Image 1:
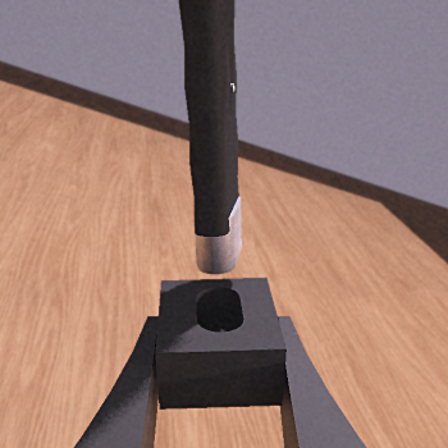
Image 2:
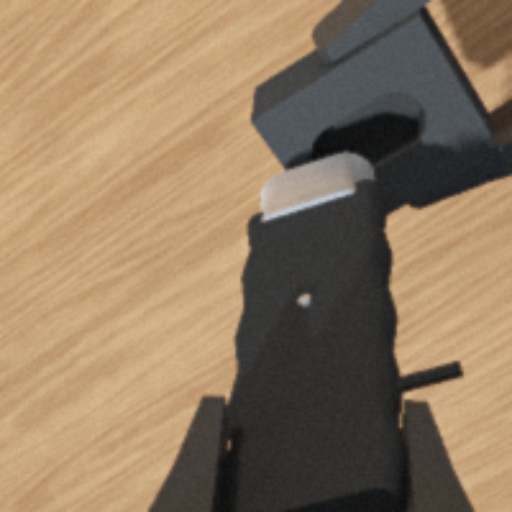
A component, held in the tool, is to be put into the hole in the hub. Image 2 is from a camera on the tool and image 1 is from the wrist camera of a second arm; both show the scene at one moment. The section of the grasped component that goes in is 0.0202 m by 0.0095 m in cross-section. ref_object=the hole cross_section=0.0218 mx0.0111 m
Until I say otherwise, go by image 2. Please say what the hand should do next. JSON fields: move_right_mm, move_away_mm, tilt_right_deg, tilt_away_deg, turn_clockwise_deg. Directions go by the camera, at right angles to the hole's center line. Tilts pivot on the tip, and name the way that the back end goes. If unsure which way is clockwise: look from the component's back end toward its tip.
{"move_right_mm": 9.0, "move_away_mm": -4.3, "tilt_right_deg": 0, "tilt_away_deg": -3, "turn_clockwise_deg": -13}
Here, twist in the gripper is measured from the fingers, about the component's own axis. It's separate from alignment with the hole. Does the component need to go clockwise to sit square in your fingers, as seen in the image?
Yes
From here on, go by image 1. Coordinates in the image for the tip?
x=220, y=258
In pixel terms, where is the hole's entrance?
x=219, y=308
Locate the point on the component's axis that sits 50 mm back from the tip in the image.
x=210, y=40
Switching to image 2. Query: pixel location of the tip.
x=317, y=185
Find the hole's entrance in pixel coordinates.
x=368, y=138
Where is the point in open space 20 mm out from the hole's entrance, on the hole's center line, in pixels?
x=372, y=190
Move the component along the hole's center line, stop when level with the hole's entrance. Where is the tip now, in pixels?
x=318, y=163
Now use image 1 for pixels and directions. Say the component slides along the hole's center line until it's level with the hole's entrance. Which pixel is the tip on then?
x=220, y=288
